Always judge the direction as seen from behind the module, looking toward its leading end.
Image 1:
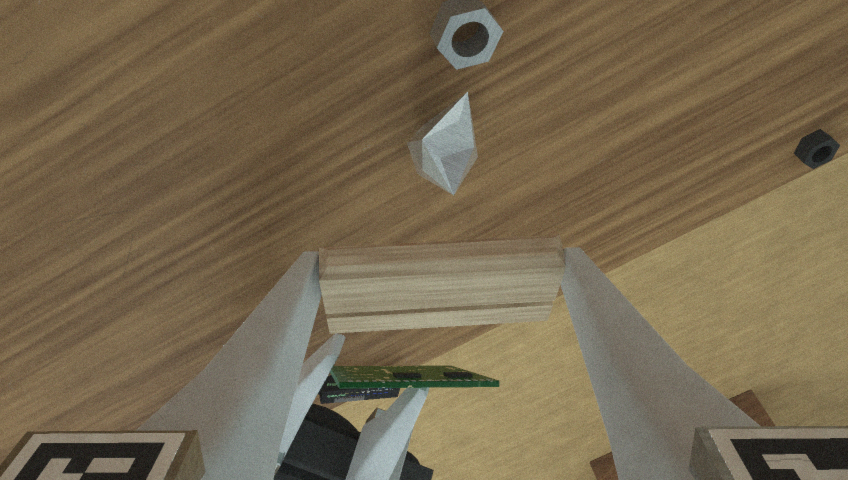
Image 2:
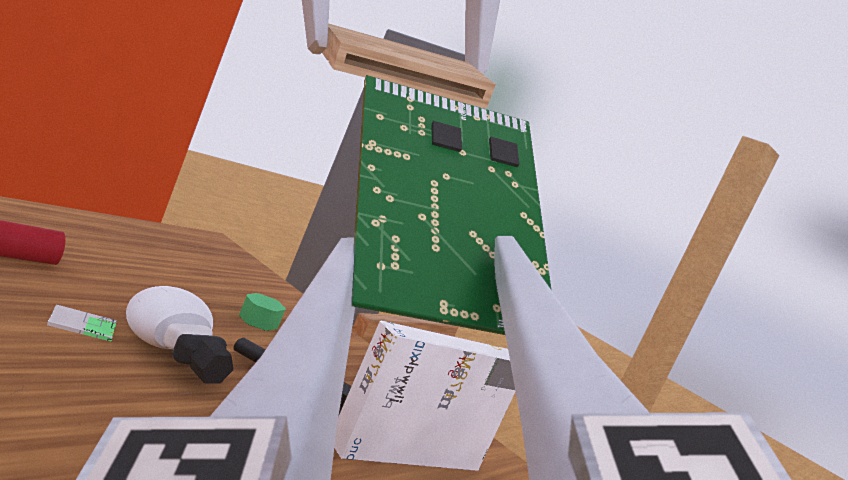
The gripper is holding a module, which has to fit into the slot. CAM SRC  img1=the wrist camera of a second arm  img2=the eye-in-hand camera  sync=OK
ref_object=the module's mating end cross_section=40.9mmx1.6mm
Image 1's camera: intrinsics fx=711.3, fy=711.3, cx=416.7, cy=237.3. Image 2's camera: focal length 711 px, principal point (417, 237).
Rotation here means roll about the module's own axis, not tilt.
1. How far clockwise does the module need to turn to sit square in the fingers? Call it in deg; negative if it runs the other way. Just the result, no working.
-22
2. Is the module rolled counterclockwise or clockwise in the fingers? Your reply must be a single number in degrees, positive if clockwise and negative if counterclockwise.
22
